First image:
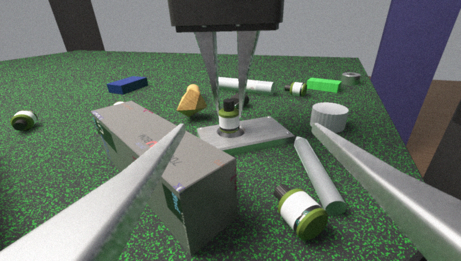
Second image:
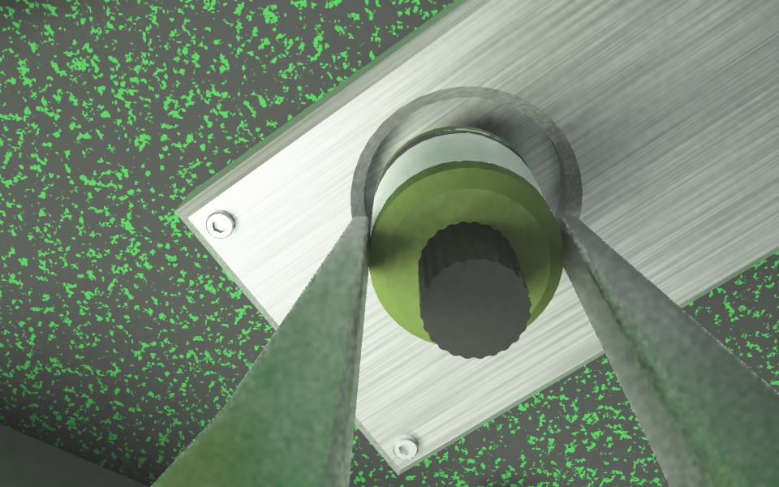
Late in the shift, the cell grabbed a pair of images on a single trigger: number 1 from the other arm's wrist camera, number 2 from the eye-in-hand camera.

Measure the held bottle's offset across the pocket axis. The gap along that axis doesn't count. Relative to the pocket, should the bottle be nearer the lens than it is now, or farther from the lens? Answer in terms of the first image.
Nearer
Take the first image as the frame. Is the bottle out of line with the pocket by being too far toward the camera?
No
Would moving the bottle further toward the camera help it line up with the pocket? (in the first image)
Yes
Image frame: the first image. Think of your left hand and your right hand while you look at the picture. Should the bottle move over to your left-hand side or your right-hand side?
It should move over to the right-hand side.
